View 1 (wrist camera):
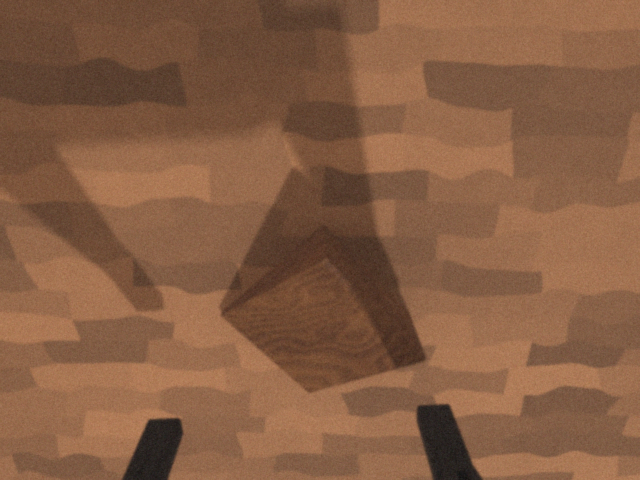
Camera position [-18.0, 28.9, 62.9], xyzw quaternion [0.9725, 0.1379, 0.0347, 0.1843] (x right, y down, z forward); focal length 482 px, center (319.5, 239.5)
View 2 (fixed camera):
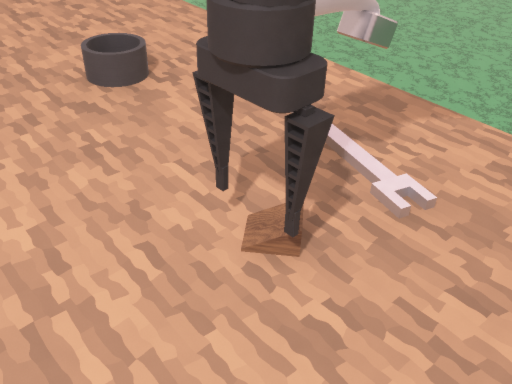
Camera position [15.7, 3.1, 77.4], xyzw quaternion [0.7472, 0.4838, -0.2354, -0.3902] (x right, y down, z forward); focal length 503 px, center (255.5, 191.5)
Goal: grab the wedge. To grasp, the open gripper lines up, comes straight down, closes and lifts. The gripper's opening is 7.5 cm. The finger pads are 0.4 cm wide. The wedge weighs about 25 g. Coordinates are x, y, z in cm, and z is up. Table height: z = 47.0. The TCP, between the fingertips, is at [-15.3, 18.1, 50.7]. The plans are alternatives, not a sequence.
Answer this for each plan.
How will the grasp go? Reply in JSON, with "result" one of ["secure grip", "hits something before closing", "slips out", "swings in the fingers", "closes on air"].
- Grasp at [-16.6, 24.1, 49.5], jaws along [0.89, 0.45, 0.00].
{"result": "closes on air"}
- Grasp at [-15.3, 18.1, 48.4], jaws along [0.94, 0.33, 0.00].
{"result": "slips out"}
